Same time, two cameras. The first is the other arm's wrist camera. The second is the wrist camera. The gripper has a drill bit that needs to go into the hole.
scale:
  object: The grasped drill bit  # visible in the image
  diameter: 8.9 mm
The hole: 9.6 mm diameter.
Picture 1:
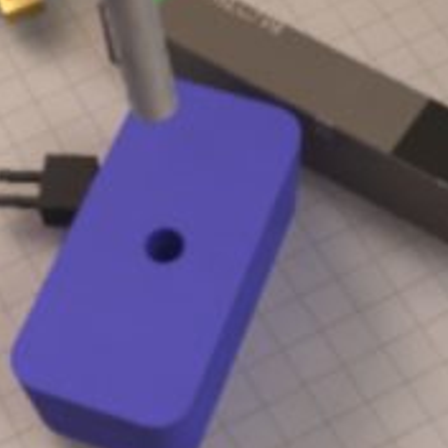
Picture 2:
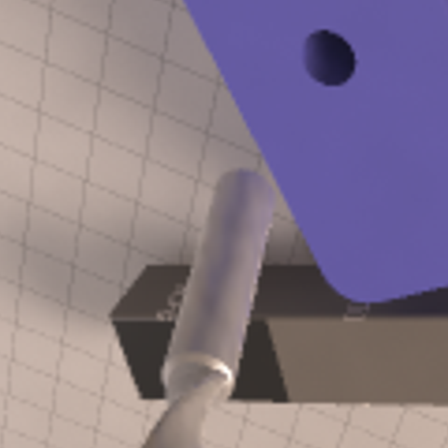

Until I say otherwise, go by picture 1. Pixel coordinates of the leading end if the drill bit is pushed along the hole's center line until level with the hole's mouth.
(174, 236)
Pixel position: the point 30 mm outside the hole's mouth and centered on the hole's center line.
(149, 161)
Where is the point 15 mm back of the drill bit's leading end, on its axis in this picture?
(137, 38)
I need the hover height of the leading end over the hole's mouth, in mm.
41.6
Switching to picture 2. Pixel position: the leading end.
(245, 192)
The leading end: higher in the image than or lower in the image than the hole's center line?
Lower
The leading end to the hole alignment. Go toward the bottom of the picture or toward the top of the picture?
Up
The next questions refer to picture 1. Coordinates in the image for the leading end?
(155, 110)
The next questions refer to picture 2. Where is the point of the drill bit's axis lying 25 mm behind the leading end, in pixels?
(220, 291)
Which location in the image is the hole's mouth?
(328, 58)
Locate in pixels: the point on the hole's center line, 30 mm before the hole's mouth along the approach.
(269, 137)
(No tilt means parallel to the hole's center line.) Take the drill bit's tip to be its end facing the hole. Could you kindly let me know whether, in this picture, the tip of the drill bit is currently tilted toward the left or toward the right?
The tip is tilted toward the left.
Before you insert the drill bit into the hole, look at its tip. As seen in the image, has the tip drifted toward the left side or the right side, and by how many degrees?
The left side, 11 degrees
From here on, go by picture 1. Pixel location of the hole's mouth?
(164, 245)
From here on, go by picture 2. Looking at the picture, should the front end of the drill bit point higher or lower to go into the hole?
lower
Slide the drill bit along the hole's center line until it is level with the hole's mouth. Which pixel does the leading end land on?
(329, 77)
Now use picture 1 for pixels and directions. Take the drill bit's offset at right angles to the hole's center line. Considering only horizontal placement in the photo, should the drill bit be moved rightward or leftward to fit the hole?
It should be moved leftward.
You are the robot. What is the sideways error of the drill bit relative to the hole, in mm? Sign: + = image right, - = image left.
+2.6 mm
